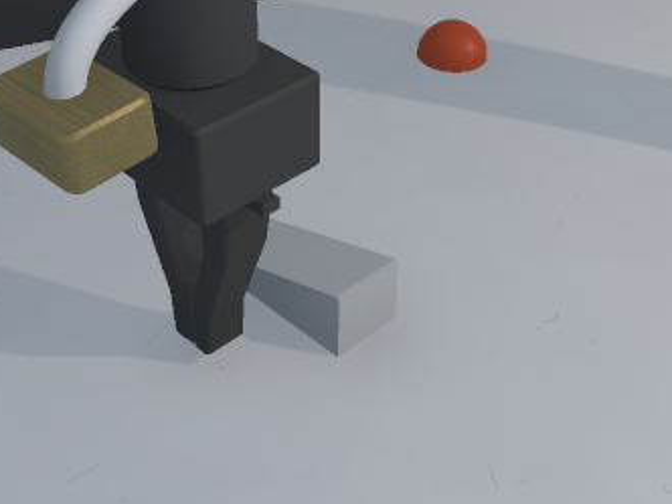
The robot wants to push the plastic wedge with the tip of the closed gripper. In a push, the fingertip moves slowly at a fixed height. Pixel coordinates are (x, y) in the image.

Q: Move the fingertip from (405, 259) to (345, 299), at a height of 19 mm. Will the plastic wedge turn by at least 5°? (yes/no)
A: yes
